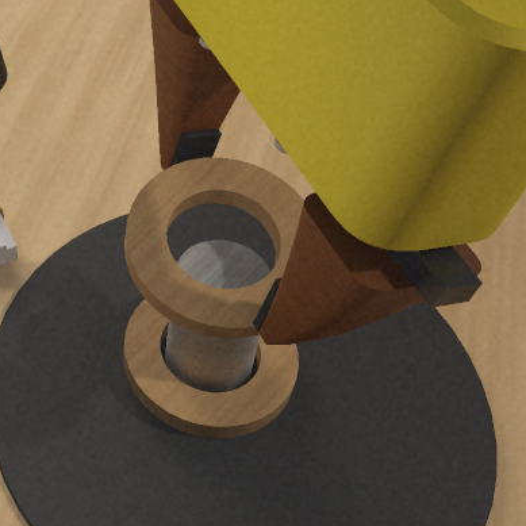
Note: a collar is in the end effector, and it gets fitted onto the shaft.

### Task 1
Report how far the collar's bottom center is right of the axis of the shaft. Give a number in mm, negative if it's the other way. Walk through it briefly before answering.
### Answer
Bottom at (219, 250), shaft at (223, 276)
Gap along the axis ≈ 6.1 mm
Pushed straight on, it lands at (216, 265)
Its miss has a component of 8.9 px left
Scale that way ≈ 4.09 px/mm
Offset = 8.9 / 4.09 = 2.2 mm
Final answer: -2.2

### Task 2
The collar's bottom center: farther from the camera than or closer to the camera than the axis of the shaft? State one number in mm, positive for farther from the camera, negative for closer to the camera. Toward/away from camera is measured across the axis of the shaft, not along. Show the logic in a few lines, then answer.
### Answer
Bottom at (219, 250), shaft at (223, 276)
Gap along the axis ≈ 6.1 mm
Pushed straight on, it lands at (216, 265)
Its miss has a component of 10.1 px farther from the camera
Scale that way ≈ 3.12 px/mm
Offset = 10.1 / 3.12 = 3.2 mm
Final answer: 3.2

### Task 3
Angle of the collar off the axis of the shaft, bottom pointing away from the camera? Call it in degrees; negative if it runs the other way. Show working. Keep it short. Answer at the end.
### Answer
Bottom at (219, 250)
10 mm back along its center line: (225, 230)
If it were straight, that would be at (223, 224)
The difference has a component of 5.4 px closer to the camera
At about 3.13 px/mm, that's 5.4 / 3.13 = 1.7 mm
Its top leans asin(1.7 / 10) = 10° that way, so its bottom points farther from the camera
Final answer: 10
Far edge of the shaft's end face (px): (229, 241)
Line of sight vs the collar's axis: 30 degrees
